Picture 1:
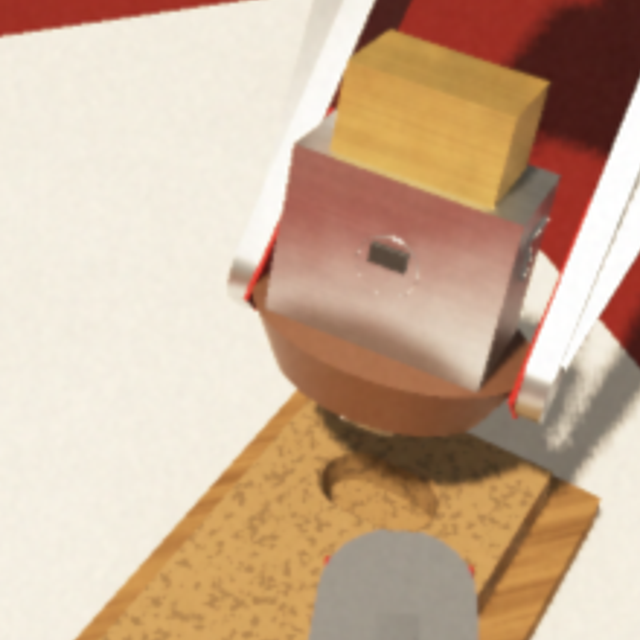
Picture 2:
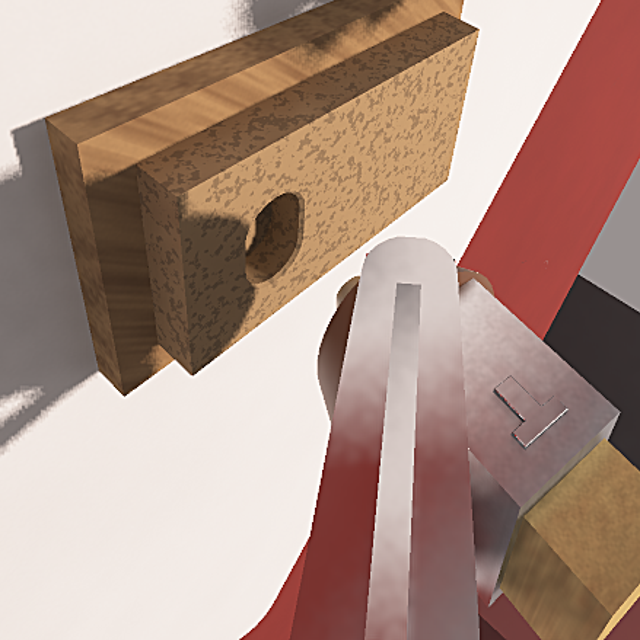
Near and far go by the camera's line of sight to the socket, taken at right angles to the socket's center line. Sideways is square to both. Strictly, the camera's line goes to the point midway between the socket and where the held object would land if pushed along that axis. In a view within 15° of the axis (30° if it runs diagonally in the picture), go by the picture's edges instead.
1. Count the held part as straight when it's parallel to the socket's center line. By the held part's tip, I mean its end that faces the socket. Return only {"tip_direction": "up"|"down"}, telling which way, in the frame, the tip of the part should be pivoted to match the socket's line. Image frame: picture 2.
{"tip_direction": "down"}

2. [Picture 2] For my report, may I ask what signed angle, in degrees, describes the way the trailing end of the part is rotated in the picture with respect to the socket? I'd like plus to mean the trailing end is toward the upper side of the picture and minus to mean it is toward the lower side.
-8.8°

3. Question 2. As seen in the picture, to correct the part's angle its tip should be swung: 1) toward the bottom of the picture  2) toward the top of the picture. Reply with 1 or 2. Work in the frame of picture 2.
1

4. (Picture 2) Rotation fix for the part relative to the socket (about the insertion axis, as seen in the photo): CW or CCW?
CW

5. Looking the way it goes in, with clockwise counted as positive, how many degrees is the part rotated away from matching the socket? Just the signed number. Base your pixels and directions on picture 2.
-5.6

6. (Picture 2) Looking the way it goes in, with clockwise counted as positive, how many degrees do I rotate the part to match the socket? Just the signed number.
+5.6

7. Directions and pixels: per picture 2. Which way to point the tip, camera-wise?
Toward the camera.

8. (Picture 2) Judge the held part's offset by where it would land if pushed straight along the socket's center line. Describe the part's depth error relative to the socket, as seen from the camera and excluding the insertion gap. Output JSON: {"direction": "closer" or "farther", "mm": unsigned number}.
{"direction": "farther", "mm": 2.6}

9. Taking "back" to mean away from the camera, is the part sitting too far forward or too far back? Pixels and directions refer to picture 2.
too far back
